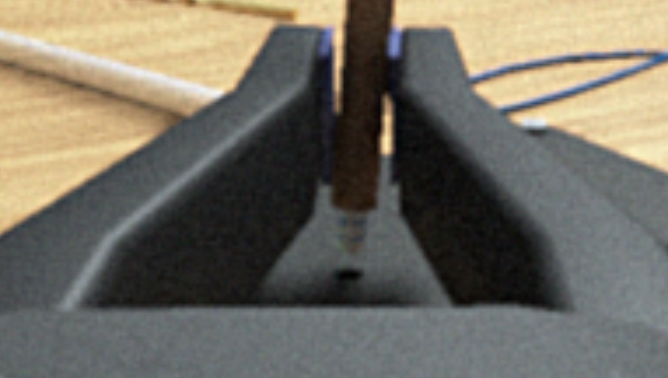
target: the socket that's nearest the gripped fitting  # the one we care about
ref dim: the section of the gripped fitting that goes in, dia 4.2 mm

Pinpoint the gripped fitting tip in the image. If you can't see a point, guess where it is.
[350, 247]
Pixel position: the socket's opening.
[348, 274]
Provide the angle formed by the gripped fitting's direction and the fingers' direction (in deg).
95°
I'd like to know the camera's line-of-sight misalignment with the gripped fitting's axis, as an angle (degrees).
67°
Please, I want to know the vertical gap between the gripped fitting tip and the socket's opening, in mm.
2.7 mm
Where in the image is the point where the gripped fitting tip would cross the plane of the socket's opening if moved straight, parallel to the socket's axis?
[350, 264]
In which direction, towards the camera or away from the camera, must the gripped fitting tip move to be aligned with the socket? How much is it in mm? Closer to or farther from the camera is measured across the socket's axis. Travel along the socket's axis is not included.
towards, 3.5 mm
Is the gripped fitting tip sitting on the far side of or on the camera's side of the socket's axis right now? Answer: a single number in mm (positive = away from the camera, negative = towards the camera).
3.5
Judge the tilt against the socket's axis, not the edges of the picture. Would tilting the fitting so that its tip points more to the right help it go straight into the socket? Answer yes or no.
yes
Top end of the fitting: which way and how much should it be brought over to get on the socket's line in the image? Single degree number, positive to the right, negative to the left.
-5°
